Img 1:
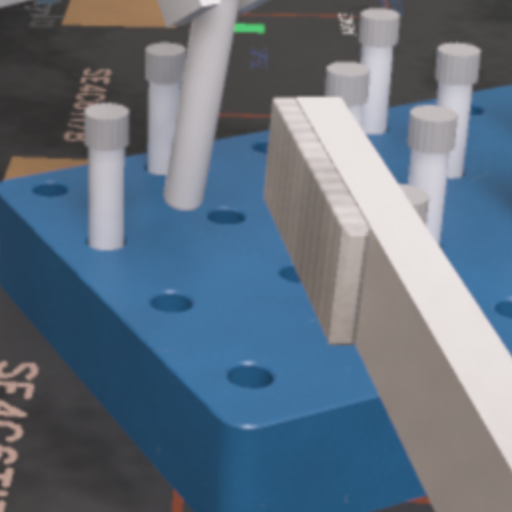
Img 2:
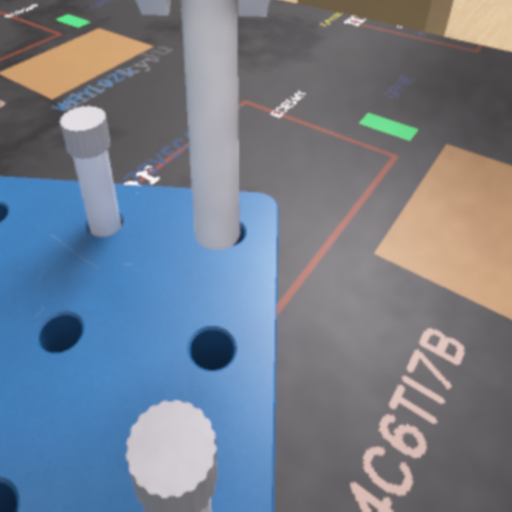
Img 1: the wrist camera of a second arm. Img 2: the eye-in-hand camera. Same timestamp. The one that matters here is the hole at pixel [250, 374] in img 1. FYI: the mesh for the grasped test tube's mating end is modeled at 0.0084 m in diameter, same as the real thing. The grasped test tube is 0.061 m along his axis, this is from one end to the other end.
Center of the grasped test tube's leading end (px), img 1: (182, 200)
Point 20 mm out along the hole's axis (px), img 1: (254, 288)
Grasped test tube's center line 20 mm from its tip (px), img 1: (196, 120)
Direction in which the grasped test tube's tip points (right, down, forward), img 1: [-0.06, 0.85, 0.53]
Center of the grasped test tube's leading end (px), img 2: (217, 237)
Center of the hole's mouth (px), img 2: (226, 231)
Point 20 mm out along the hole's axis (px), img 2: (226, 172)
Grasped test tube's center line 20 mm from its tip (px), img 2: (213, 139)
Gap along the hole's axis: 28 mm
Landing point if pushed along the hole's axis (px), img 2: (219, 325)
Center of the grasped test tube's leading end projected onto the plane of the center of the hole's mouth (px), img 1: (179, 313)
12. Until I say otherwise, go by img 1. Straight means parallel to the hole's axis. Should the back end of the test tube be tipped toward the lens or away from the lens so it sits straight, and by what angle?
Away from the lens, 8°
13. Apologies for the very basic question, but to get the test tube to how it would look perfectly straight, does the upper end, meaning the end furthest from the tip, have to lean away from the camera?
Yes
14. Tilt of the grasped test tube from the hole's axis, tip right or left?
Left
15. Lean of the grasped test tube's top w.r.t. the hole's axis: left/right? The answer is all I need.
Right
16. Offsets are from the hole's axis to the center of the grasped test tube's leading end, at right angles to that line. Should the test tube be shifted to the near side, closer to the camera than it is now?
Yes
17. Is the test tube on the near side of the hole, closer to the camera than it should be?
No
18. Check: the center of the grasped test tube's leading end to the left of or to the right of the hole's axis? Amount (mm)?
15 mm left
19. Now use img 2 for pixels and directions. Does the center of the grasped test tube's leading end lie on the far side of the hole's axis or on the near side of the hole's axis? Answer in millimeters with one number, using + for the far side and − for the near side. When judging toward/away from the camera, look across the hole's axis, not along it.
-28
